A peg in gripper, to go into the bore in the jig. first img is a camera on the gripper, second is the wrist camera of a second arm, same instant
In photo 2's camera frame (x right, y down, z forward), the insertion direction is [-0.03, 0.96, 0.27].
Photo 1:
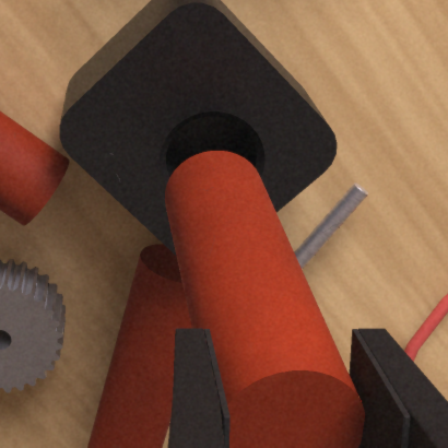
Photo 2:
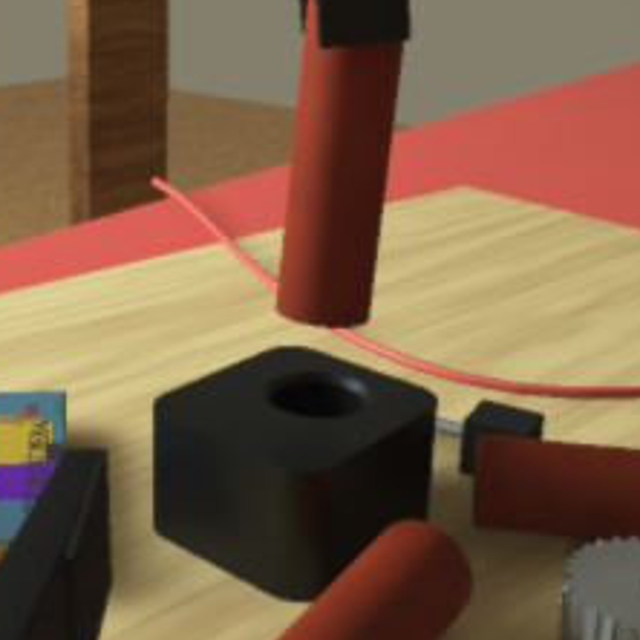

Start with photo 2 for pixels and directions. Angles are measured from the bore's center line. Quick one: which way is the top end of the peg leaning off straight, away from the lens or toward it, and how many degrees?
Away from the lens, 4°
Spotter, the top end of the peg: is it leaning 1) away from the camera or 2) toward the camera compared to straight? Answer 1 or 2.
1
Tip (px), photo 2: (322, 313)
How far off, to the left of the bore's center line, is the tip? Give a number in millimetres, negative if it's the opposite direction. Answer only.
0.1
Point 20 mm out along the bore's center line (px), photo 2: (322, 324)
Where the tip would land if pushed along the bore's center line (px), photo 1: (205, 160)
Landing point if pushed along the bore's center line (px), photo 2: (318, 397)
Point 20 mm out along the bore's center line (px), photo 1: (219, 190)
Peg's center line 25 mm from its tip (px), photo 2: (333, 219)
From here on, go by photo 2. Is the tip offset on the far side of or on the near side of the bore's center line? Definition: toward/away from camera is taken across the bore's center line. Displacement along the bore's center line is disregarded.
Near side
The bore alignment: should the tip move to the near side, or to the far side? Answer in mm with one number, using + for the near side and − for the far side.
-1.9
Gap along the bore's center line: 23.7 mm
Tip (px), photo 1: (213, 195)
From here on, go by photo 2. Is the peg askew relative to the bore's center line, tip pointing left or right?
Left
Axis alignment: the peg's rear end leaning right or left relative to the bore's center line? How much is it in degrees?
Right, 3 deg
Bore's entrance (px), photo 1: (212, 161)
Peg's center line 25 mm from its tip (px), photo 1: (231, 247)
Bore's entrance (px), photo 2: (318, 394)
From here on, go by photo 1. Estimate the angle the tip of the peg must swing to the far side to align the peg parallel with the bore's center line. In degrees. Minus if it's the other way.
5
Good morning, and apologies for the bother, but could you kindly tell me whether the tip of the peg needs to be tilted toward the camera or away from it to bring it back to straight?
Away
